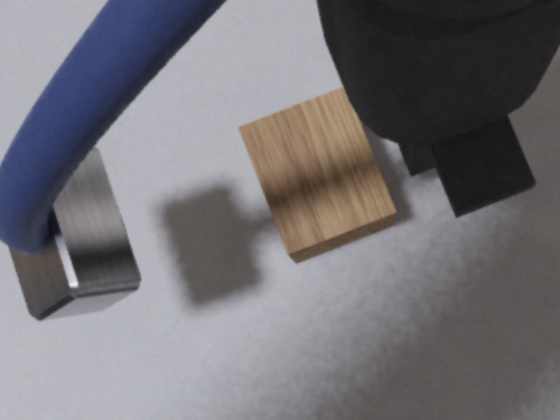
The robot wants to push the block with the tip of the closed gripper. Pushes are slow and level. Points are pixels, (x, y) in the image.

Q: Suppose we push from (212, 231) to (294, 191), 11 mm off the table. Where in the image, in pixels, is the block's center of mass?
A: (320, 178)

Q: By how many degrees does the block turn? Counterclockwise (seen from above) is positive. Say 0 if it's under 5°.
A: 0
